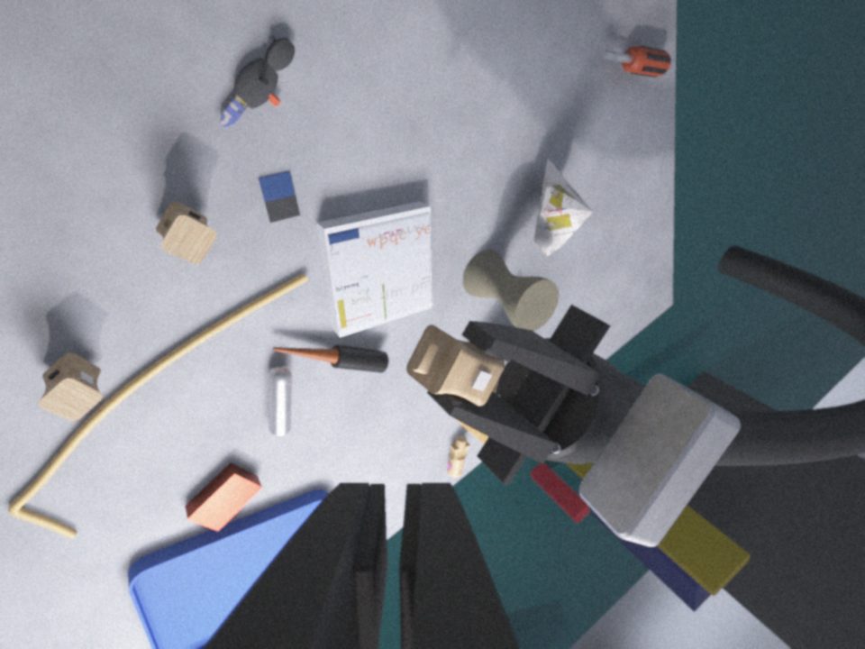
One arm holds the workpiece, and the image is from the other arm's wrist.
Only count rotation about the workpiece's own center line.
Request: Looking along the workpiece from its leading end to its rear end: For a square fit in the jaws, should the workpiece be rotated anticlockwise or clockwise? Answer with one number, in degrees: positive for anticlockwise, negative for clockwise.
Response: -4

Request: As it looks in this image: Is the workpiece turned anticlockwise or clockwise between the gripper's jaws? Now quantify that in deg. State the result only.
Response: 4 degrees anticlockwise

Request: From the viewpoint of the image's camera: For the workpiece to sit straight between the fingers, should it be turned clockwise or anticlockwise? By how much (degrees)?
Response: 4 degrees clockwise
